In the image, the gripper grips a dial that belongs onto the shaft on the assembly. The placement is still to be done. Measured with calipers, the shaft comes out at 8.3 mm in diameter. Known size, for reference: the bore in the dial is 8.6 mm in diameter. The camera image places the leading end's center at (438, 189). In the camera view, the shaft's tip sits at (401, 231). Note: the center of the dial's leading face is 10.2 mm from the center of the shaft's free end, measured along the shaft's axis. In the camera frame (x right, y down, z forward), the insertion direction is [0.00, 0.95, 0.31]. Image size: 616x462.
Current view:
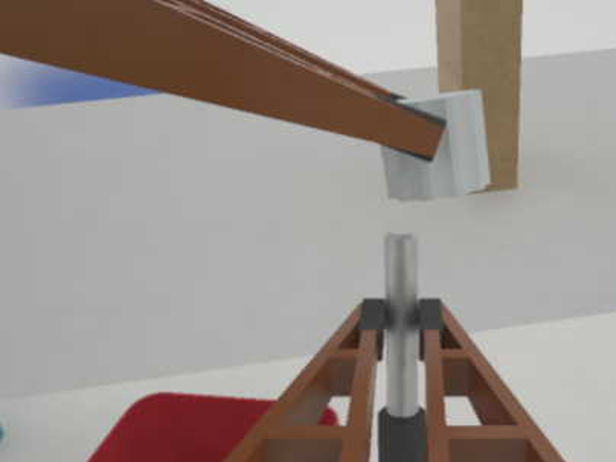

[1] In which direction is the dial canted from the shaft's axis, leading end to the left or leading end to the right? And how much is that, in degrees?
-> Right, 8 degrees

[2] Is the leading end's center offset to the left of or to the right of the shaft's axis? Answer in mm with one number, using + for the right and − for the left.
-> 8.9

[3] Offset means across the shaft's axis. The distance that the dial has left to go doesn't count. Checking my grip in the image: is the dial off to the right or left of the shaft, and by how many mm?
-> Right, 8.9 mm
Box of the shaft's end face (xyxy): [388, 228, 414, 234]
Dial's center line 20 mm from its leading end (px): (427, 101)
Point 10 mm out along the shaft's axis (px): (401, 189)
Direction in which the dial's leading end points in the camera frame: [0.14, 0.93, 0.33]
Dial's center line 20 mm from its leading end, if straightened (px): (439, 100)
